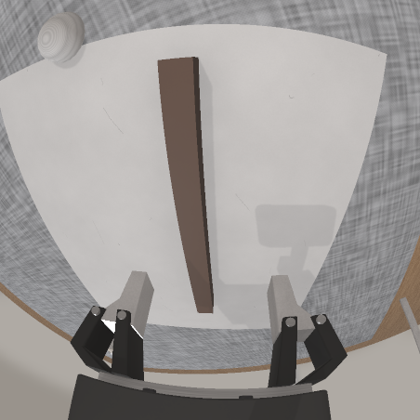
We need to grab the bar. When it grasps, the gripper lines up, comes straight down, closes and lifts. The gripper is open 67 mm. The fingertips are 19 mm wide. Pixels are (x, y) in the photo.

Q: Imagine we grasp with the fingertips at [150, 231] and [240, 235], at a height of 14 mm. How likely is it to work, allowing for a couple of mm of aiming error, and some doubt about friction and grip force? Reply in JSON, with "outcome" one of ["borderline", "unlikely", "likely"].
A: {"outcome": "likely"}
